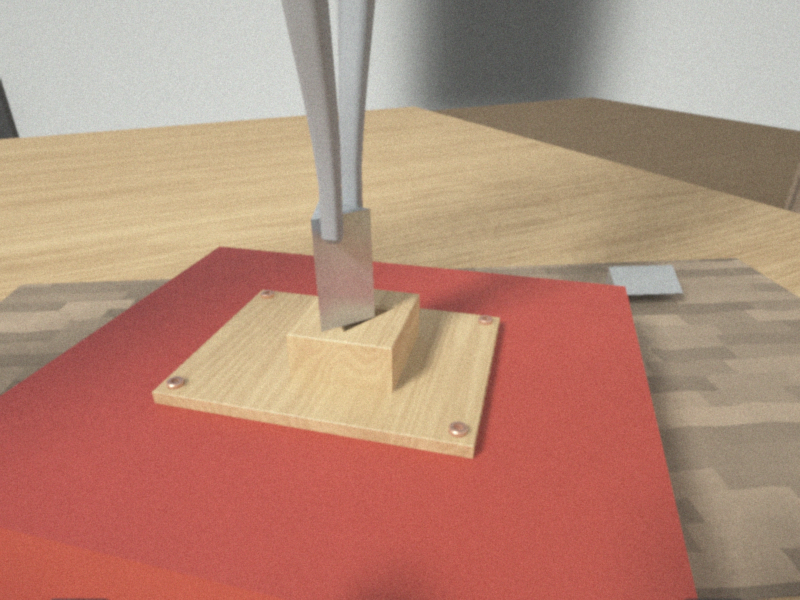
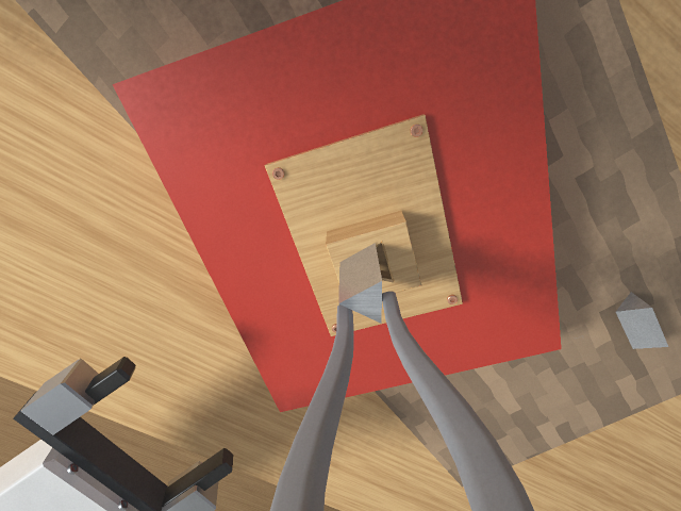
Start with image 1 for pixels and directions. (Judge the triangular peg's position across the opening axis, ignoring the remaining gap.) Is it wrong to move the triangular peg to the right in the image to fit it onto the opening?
No
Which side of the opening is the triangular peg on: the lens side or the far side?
the lens side
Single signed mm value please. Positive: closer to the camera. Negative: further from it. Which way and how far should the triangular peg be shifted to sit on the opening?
-3.3
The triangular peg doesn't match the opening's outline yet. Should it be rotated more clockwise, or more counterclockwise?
It should be rotated more counterclockwise.
